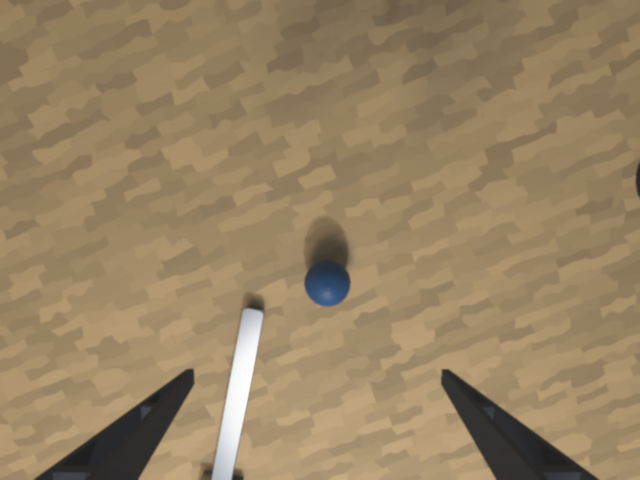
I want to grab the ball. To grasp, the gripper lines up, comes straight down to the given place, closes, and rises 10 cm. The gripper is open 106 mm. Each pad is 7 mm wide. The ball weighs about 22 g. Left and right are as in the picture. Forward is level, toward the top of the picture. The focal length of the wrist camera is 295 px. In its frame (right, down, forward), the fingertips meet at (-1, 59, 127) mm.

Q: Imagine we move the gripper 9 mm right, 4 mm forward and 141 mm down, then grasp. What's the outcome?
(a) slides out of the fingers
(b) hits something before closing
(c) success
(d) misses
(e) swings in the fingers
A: c
